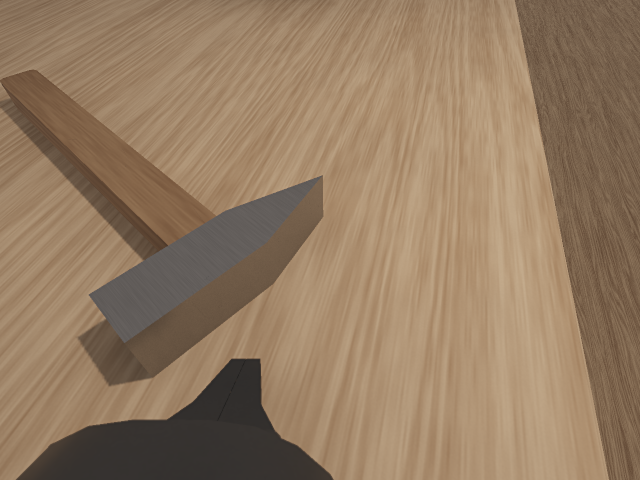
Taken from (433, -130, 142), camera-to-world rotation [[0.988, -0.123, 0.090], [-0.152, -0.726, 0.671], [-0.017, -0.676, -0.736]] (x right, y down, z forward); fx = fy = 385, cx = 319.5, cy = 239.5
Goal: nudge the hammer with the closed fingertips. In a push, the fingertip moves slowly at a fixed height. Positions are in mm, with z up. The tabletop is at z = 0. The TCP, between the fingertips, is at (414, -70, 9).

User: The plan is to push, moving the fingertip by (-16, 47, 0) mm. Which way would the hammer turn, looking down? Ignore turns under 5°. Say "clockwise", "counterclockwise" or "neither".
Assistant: neither

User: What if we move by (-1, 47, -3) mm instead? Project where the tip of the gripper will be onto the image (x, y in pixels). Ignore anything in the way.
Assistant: (242, 277)

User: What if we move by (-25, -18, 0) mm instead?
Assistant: (170, 445)

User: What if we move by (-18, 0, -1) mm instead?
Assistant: (197, 386)

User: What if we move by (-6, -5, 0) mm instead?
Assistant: (230, 393)
